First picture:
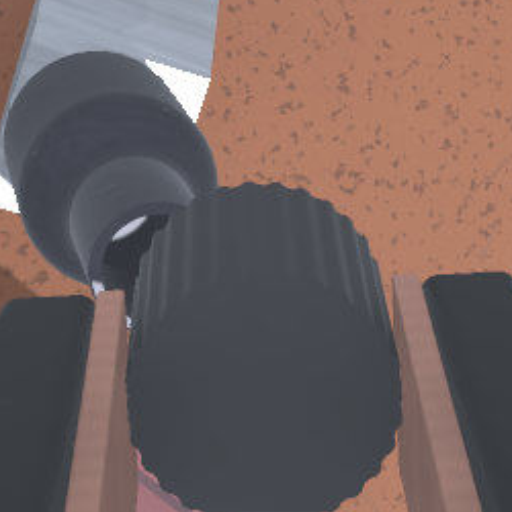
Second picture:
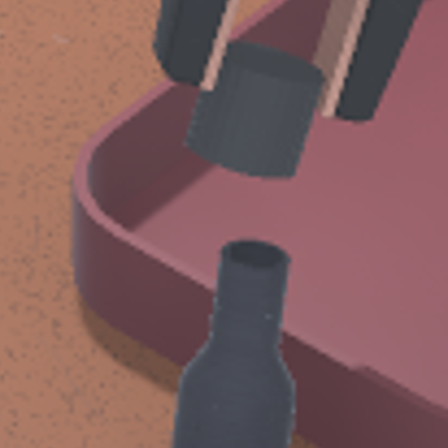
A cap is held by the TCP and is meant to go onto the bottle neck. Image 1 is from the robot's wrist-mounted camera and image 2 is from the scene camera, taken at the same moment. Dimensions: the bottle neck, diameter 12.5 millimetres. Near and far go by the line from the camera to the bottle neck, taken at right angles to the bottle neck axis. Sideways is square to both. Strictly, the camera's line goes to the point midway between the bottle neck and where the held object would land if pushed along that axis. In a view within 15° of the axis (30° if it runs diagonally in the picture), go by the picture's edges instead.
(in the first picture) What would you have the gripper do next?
Tilt the cap's tail end 11.4 deg right, pivoting on its leading end. Move the cap 6.3 mm left and 0.7 mm away from the camera. Then push it straight on.
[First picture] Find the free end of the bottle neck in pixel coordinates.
(157,269)
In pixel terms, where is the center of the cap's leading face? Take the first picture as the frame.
(258,298)
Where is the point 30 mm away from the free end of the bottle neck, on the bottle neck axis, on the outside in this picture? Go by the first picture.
(215,389)
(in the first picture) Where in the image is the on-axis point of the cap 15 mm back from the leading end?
(263,383)
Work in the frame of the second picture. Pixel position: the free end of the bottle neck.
(255,254)
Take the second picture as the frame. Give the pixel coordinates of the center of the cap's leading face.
(240,156)
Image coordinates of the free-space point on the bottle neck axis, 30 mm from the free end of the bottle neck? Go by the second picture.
(275,99)
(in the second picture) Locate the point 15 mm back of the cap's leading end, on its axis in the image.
(264,77)
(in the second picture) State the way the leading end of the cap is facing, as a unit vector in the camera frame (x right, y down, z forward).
[-0.26, 0.93, 0.25]
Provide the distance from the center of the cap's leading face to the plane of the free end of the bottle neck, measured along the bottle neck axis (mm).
20.1 mm
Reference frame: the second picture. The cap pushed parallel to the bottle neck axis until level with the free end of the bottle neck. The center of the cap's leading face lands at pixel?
(227,260)
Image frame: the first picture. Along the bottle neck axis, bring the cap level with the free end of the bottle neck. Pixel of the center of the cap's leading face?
(214,228)
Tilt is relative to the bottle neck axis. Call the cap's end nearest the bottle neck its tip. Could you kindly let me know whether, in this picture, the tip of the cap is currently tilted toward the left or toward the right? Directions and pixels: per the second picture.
The tip is tilted toward the left.
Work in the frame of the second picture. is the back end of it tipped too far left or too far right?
right
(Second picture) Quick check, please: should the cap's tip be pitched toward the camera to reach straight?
No
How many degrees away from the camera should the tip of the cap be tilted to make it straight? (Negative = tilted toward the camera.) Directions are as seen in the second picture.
6.8°
